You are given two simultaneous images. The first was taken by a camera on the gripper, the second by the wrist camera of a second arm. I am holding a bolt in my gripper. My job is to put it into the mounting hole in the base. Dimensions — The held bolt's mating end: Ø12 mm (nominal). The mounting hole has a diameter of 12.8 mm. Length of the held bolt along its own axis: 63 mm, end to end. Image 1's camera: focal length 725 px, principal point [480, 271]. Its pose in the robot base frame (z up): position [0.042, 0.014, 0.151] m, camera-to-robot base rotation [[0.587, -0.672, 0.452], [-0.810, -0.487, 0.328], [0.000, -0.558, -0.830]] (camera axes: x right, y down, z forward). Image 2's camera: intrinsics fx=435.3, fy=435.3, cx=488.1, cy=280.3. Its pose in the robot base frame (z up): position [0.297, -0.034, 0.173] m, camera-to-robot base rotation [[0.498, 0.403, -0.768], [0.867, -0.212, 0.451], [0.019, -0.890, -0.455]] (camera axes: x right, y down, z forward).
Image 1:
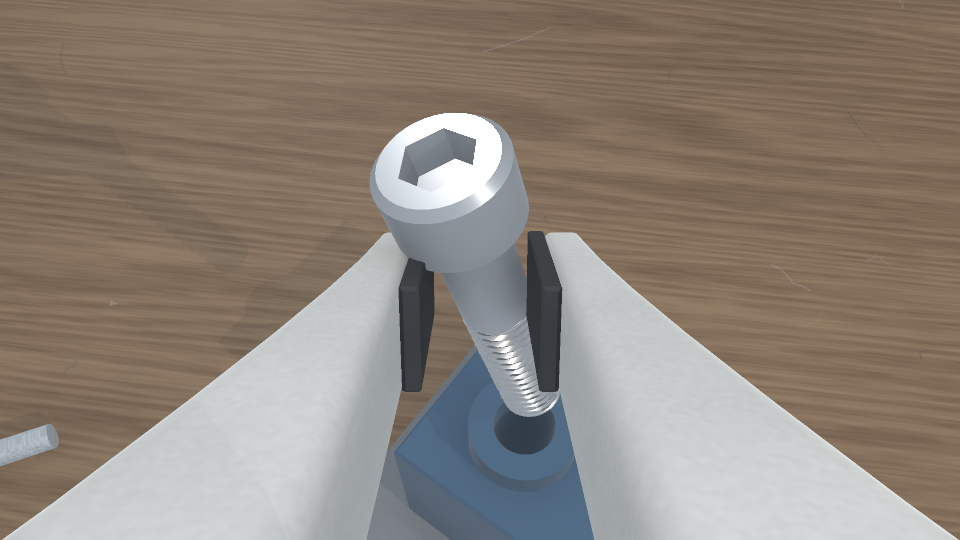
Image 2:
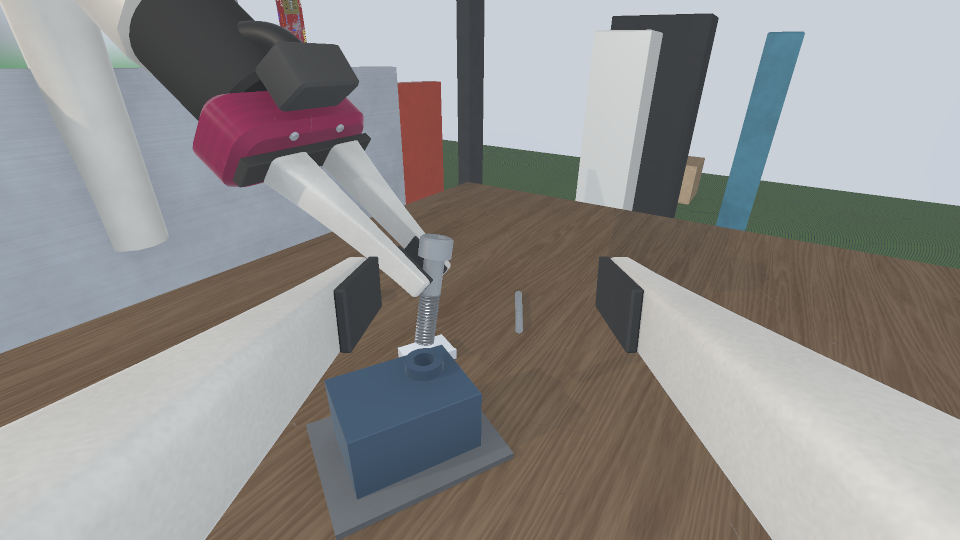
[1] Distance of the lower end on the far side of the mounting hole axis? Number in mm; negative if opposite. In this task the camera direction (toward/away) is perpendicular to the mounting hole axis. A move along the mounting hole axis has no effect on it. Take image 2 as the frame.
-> -1.4
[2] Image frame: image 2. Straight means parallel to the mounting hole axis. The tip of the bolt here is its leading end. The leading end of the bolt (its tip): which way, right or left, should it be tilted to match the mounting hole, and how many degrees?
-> Right, 9°
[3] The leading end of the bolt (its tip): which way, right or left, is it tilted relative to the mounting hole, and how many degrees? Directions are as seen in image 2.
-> Left, 9°
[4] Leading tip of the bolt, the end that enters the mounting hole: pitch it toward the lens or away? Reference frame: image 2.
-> Away
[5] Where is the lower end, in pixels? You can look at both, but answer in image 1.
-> [531, 389]
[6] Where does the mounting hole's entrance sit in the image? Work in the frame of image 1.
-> [524, 424]
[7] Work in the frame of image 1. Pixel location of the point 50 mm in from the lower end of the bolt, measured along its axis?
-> [464, 226]
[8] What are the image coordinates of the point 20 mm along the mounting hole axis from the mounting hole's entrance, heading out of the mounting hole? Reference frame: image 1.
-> [529, 382]
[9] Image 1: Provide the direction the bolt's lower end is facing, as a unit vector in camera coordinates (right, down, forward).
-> [0.24, 0.57, 0.78]
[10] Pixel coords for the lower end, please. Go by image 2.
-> [424, 341]
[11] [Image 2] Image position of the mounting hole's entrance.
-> [423, 359]
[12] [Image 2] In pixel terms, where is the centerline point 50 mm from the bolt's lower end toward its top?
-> [434, 260]
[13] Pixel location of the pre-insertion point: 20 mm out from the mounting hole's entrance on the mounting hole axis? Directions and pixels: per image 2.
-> [422, 331]
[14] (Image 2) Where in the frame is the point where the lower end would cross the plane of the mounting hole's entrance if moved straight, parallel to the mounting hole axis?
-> [425, 360]
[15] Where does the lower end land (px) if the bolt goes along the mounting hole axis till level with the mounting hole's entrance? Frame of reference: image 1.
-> [527, 417]
